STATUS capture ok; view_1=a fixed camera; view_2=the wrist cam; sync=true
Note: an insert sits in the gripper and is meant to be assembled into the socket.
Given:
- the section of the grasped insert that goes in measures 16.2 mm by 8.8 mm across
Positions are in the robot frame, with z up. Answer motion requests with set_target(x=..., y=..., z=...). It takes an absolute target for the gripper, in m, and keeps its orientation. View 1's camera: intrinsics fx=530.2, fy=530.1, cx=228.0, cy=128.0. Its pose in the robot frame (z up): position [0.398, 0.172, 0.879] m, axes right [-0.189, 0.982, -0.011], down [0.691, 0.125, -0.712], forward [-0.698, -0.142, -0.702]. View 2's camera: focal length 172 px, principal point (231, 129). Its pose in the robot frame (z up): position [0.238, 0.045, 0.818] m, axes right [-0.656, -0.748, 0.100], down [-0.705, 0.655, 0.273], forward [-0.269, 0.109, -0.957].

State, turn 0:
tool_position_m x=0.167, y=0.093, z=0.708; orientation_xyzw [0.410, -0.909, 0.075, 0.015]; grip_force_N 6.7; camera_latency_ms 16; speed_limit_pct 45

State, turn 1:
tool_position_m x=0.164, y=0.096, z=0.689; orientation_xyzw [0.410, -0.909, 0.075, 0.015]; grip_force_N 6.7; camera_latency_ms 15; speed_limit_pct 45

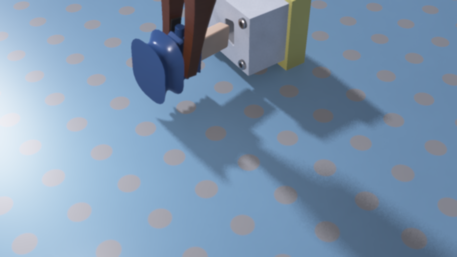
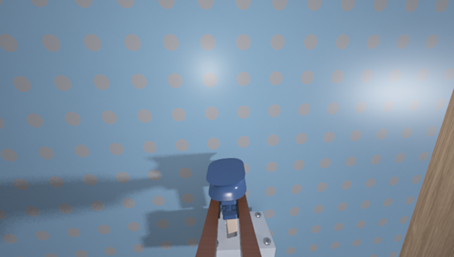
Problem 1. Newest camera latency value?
15 ms
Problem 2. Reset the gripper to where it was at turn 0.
set_target(x=0.167, y=0.093, z=0.708)
